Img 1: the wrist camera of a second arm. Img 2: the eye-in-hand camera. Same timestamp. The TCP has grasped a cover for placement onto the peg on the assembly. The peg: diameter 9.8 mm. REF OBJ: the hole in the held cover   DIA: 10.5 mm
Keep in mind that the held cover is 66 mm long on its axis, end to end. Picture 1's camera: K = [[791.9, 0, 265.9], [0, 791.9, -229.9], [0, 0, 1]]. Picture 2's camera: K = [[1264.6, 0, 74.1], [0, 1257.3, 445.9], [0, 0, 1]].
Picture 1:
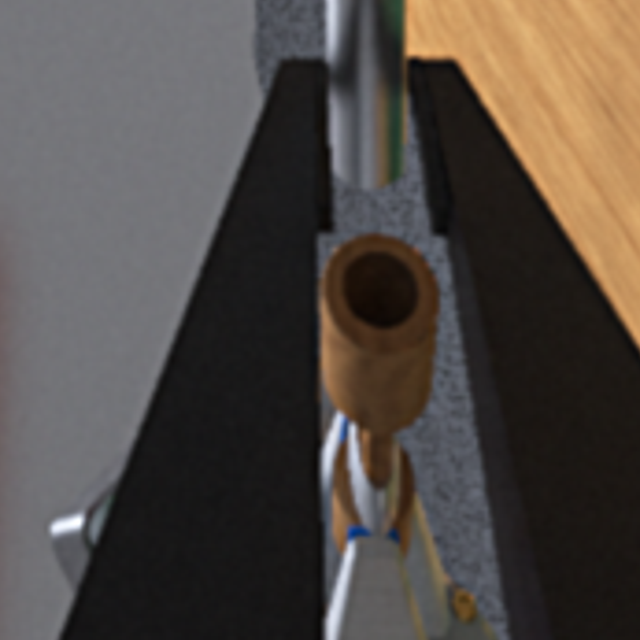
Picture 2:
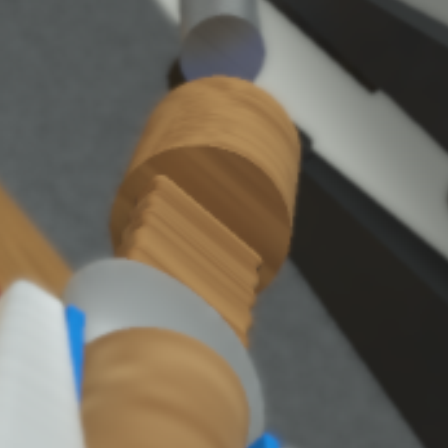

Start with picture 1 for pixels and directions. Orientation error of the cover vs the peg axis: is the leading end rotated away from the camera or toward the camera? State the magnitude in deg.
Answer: Toward, 10.6°
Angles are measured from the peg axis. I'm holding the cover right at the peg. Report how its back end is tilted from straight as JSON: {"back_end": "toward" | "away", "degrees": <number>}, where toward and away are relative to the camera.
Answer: {"back_end": "away", "degrees": 10.6}
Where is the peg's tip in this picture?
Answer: [367, 160]
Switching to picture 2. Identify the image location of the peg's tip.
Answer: [222, 56]
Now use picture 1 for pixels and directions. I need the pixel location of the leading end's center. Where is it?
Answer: [380, 288]
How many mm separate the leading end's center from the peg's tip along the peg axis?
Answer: 21 mm
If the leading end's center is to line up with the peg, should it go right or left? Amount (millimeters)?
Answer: Left, 2 mm
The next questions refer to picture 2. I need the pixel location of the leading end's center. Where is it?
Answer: [219, 154]
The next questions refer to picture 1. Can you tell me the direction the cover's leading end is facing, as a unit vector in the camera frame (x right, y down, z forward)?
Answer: [-0.04, -0.90, -0.43]
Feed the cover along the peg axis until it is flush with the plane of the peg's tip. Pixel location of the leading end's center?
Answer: [379, 158]
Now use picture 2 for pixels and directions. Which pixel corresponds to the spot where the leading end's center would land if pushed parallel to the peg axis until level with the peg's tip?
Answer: [212, 65]
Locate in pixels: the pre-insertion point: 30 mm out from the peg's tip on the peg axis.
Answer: [236, 188]
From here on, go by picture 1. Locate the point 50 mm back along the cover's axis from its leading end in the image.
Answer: [373, 476]
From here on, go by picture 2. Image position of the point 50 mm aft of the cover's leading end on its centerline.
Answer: [150, 413]
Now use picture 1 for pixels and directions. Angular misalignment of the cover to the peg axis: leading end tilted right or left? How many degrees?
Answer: Right, 1.3°
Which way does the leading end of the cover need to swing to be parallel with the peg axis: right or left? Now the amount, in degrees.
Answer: Left, 1.3°
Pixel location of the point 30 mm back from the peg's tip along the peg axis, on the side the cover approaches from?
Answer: [369, 340]
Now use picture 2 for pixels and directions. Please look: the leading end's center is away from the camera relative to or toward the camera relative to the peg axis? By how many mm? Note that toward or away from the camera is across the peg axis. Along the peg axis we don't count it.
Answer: Away, 1 mm
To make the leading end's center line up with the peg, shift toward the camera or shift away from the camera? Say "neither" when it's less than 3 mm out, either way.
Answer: neither
